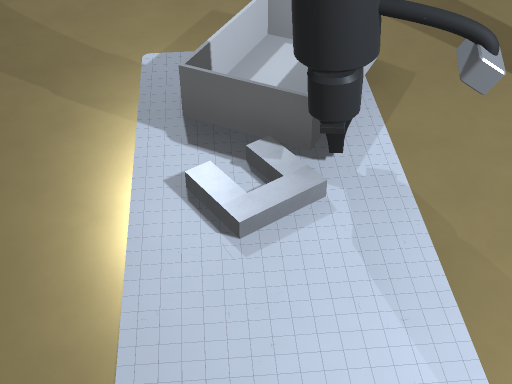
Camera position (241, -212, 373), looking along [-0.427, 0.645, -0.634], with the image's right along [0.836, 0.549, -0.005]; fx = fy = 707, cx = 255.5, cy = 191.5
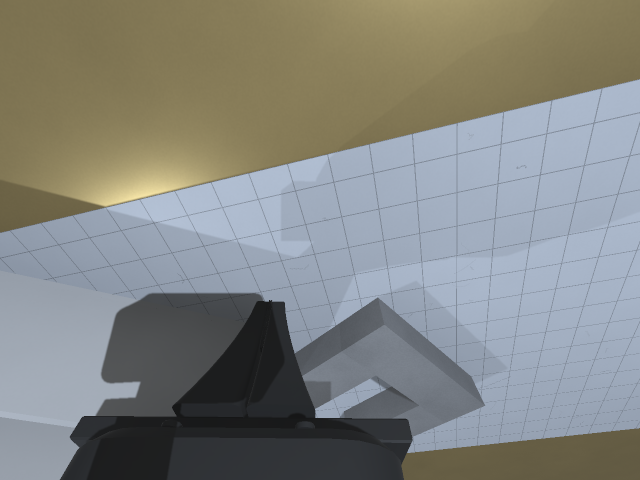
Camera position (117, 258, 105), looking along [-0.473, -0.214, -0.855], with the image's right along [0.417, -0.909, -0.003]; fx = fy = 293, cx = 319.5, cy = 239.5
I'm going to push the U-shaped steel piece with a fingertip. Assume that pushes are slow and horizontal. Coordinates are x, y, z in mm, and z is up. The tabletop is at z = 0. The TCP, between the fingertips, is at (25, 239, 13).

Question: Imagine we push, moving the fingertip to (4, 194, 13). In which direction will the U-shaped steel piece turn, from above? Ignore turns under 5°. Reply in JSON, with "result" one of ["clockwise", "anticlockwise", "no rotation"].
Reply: {"result": "no rotation"}
